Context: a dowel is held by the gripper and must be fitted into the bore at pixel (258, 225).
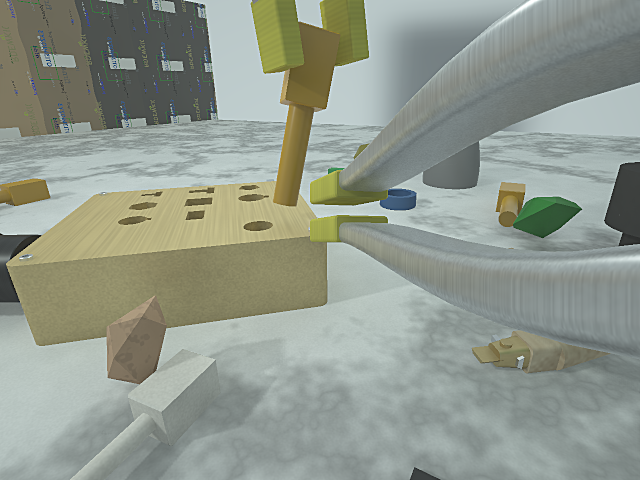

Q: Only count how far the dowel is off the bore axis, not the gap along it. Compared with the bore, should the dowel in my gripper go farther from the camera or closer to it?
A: It should go closer to the camera.
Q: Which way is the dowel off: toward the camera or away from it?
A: Away from the camera, 5.3 mm.
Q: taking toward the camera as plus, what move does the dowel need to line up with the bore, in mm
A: +5.3 mm
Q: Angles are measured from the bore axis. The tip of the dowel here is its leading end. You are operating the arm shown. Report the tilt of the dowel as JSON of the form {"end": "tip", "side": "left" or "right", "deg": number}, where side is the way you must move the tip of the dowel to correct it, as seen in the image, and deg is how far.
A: {"end": "tip", "side": "right", "deg": 13}
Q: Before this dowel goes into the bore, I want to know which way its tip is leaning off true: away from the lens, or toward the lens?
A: Toward the lens
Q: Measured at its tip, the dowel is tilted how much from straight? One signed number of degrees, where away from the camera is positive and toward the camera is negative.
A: -8°
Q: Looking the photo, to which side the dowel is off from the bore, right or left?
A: Right
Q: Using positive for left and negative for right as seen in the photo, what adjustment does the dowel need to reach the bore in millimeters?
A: +12.2 mm
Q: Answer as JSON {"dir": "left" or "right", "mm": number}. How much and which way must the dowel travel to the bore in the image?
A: {"dir": "left", "mm": 12.2}
